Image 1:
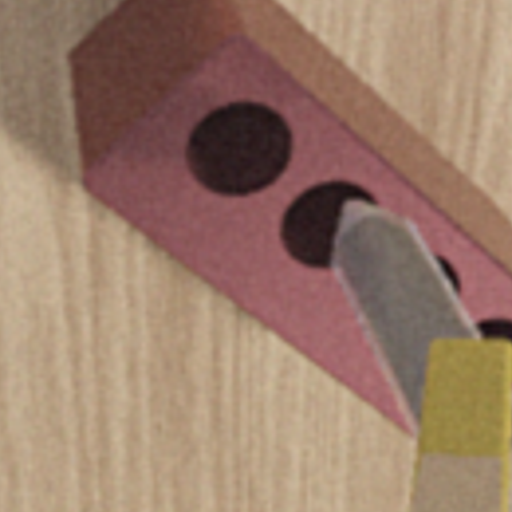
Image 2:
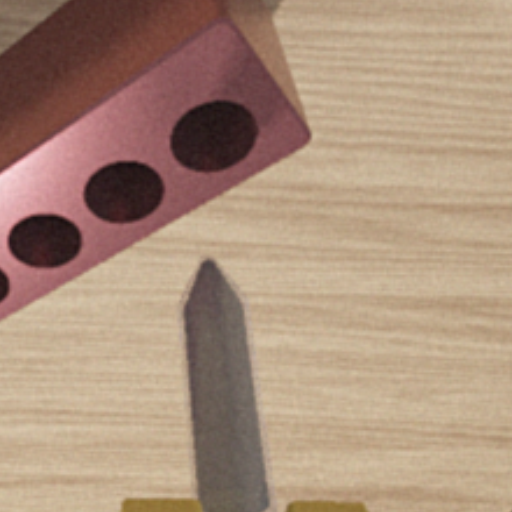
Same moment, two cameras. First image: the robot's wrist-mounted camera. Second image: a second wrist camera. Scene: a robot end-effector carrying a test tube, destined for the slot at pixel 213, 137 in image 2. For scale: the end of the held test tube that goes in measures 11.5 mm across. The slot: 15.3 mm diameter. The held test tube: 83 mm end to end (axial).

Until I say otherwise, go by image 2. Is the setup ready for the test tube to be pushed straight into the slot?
Not yet. Tilt the test tube's rear end 3° right and 3° to the near side, pivoting on its tip. Move the test tube 5 mm right and 11 mm to the near side. Then push it straight in.
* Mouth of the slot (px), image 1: (240, 149)
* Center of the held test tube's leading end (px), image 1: (353, 209)
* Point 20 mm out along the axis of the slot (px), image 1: (264, 222)
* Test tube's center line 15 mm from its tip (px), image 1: (387, 273)
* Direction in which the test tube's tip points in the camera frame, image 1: [-0.36, -0.42, 0.84]
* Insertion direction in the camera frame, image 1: [-0.30, -0.40, 0.87]
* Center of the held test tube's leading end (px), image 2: (207, 260)
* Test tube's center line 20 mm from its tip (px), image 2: (217, 353)
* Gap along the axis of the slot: 18 mm
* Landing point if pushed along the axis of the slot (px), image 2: (195, 192)
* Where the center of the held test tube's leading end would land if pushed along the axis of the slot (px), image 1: (325, 146)

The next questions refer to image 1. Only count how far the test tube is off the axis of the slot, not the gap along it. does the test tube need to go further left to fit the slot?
yes

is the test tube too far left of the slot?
no
